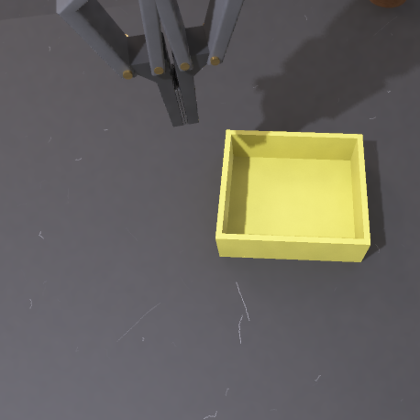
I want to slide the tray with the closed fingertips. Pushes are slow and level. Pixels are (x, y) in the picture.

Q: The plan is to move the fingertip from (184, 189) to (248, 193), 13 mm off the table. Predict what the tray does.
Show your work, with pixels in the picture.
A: In the picture, it goes mostly right.
The center of mass is at (291, 197).
The push's line passes through the center of mass.
Pushing right, through the center of mass, slides it with almost no turn.
Answer: It slides along with almost no turn.
